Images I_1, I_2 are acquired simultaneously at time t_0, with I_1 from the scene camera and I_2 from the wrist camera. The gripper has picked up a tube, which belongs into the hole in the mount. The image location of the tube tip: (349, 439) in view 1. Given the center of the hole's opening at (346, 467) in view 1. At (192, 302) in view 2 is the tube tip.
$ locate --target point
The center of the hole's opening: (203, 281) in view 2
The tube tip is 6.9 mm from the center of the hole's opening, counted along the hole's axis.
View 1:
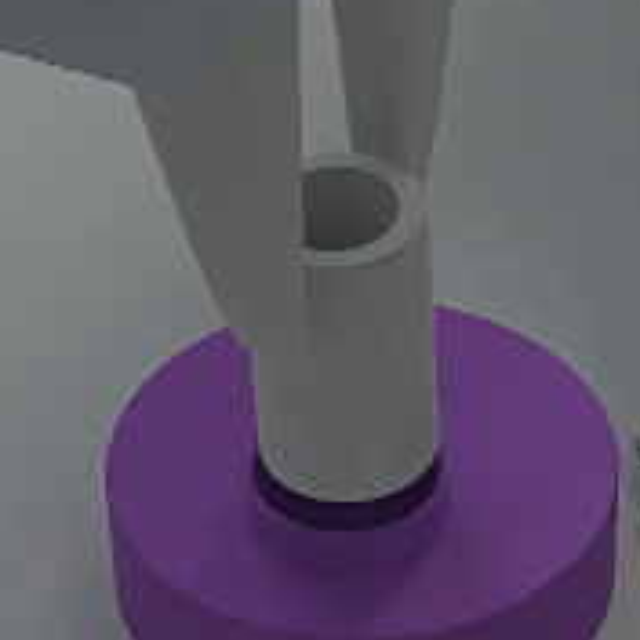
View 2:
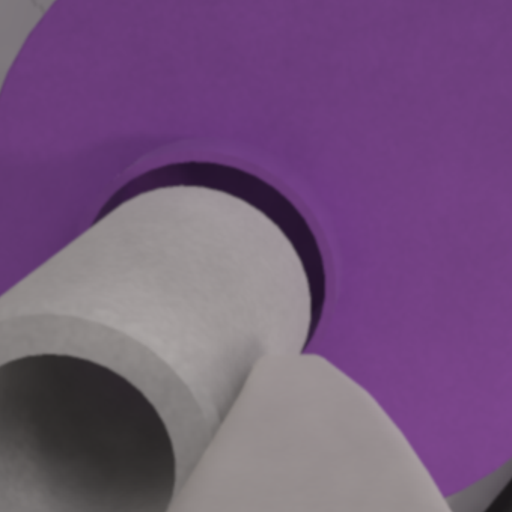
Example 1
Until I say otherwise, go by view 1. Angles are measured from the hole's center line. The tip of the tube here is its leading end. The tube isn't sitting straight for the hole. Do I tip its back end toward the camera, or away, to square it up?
Away
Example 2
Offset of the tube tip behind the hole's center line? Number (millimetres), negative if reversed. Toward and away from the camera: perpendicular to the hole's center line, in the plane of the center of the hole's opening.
-1
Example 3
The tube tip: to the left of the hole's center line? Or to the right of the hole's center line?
right
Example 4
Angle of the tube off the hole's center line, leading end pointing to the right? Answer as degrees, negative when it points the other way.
+1
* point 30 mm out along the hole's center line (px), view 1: (342, 334)
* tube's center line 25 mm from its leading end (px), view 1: (341, 330)
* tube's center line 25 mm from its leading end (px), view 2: (140, 366)
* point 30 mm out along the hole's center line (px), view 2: (153, 355)
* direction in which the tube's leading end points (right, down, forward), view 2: [0.04, -0.30, 0.95]
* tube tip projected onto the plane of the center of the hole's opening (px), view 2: (202, 287)
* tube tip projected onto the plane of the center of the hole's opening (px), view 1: (349, 469)
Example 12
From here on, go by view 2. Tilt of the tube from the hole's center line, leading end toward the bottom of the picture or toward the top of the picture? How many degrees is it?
0 deg
